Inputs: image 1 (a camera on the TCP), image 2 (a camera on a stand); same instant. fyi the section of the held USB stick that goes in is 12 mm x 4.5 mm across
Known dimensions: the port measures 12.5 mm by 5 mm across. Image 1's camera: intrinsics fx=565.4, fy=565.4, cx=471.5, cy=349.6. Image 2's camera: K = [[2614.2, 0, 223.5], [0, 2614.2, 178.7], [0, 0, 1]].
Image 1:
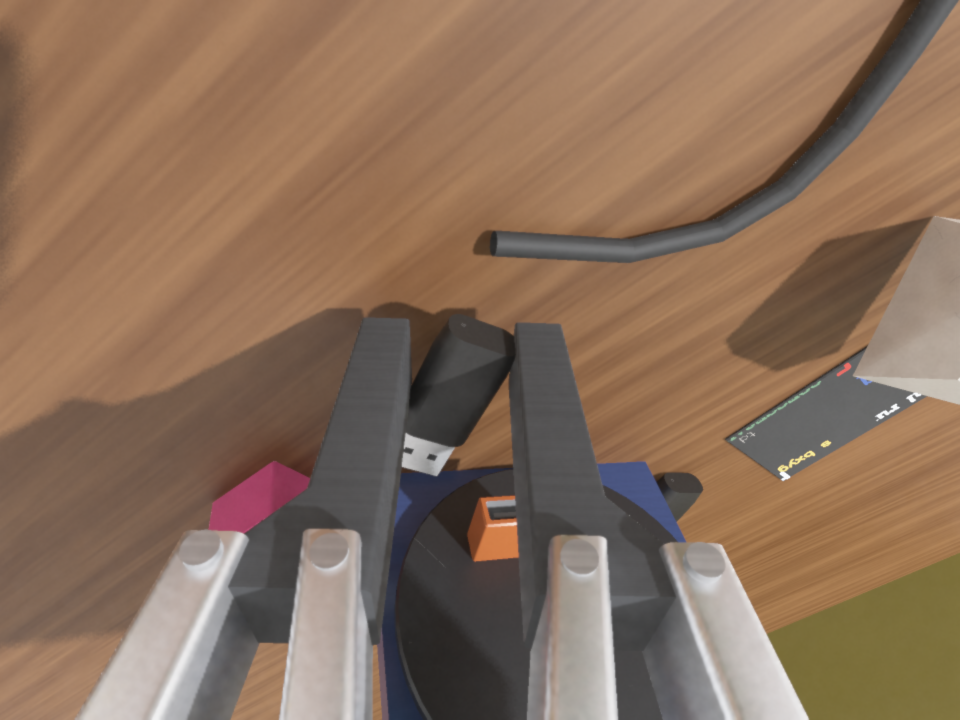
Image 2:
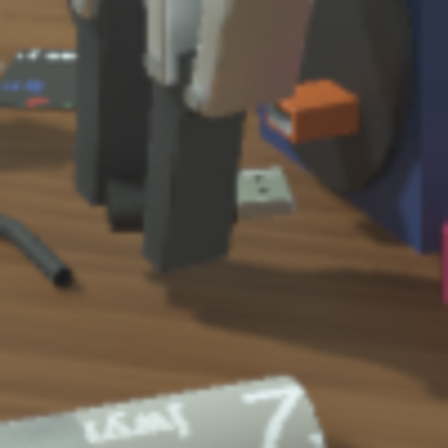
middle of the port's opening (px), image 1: [513, 509]
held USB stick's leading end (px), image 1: [411, 461]
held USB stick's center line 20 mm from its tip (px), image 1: [446, 401]
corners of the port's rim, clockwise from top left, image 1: [485, 501], [535, 498], [541, 516], [490, 520]
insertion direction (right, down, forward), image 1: [-0.18, 0.74, 0.64]
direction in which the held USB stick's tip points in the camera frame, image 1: [-0.40, 0.71, 0.58]
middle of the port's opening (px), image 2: [279, 116]
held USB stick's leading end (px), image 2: [286, 191]
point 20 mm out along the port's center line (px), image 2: [195, 131]
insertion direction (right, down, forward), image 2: [0.92, -0.17, 0.37]
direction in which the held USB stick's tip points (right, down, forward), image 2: [0.98, -0.08, 0.17]
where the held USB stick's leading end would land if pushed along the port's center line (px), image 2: [327, 183]
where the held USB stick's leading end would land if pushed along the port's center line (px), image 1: [407, 487]
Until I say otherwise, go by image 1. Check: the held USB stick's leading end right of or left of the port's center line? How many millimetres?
25.0 mm left
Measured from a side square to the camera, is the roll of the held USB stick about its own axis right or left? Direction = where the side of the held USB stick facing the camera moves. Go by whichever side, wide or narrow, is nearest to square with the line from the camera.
right
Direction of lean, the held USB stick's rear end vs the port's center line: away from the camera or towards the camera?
away
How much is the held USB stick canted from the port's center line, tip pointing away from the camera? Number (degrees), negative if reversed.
-5
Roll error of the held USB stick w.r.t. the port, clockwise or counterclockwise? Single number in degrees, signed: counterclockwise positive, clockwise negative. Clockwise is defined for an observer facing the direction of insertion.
-12
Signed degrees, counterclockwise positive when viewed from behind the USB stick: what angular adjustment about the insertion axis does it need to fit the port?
+12
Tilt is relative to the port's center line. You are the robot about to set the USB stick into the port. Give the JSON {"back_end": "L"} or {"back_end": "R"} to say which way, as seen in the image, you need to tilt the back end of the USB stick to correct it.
{"back_end": "L"}
